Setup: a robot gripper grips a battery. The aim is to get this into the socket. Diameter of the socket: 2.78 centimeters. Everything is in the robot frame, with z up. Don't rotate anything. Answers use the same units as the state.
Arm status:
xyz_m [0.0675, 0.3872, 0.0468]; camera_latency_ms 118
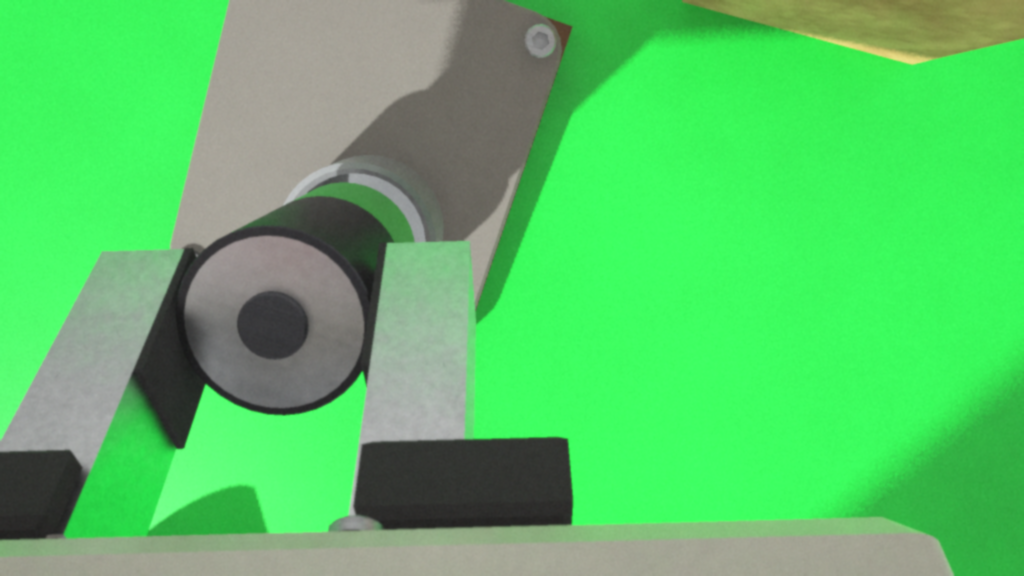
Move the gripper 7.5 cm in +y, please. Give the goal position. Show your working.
Now at [0.0675, 0.3872, 0.0468]
Move by [0.0000, 0.0750, 0.0000]
x: 0.0675 + 0.0000 = 0.0675
y: 0.3872 + 0.0750 = 0.4622
z: 0.0468 + 0.0000 = 0.0468
So: [0.0675, 0.4622, 0.0468]
